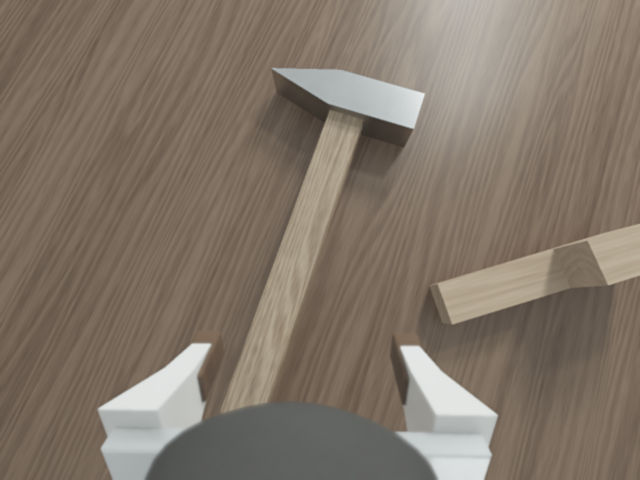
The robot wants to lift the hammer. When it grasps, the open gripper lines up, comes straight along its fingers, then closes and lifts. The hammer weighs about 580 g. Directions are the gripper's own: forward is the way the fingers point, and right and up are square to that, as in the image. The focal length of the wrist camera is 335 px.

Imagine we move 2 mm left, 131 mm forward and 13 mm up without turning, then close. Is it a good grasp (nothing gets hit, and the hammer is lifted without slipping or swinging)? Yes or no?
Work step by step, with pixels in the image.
Open fingertips: (270, 201) and (356, 202)
Their height above the table: 10 mm
Way in: clear.
The fingers overlap it by 16 mm from their tips.
Width at the pads: 31 mm
Once gripped, the pads press on it about 20° from head-on.
Weight: about 580 g
Center of mass: (350, 121)
That's more twist than the pads can resist.
Answer: No

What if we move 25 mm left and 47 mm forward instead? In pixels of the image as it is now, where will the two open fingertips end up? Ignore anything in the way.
(200, 277) and (323, 278)

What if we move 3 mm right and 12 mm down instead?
(234, 369) and (395, 371)

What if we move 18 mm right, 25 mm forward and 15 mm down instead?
(282, 332) and (419, 333)

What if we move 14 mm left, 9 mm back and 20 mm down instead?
(183, 401) and (350, 404)
